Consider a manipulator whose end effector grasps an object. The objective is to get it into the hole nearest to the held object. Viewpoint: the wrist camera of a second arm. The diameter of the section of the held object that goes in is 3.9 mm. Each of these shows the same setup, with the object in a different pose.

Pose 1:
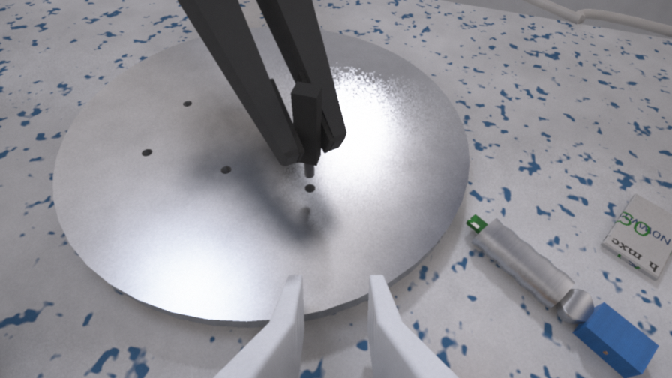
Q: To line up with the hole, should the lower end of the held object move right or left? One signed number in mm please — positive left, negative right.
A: 0

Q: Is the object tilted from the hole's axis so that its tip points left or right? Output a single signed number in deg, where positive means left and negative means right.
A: 0.0

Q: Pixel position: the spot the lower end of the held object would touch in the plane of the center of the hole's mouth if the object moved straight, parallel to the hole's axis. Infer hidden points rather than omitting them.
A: x=310, y=188

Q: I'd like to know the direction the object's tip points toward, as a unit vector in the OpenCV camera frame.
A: [-0.04, 0.61, 0.79]

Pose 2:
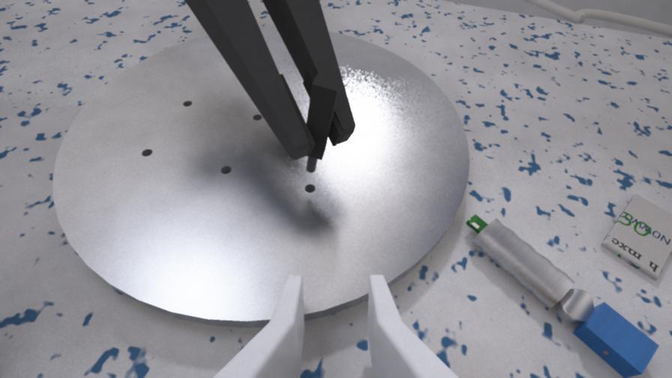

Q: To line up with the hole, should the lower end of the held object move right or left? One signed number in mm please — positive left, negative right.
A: 1

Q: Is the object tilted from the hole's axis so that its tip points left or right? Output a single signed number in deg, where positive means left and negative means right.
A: 8.4

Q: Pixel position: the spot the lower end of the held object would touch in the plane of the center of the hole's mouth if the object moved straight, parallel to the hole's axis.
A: x=311, y=182

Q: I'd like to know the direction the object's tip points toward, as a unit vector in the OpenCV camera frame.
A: [-0.18, 0.64, 0.75]

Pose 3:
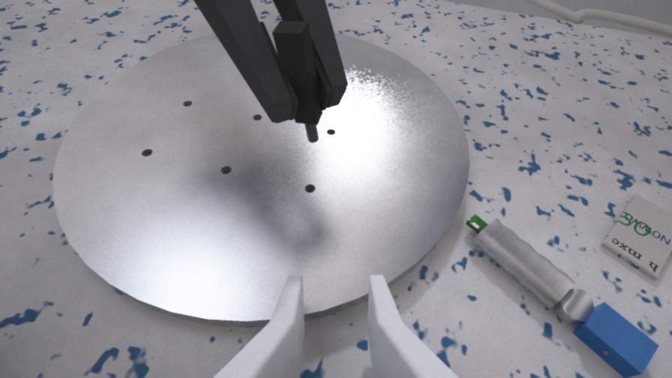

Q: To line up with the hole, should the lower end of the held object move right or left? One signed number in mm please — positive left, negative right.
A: 2

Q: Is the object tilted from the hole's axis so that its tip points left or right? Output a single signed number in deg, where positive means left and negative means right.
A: -7.9

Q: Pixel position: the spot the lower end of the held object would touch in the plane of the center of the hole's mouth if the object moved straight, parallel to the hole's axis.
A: x=314, y=186

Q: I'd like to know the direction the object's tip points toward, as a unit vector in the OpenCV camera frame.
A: [0.10, 0.62, 0.78]
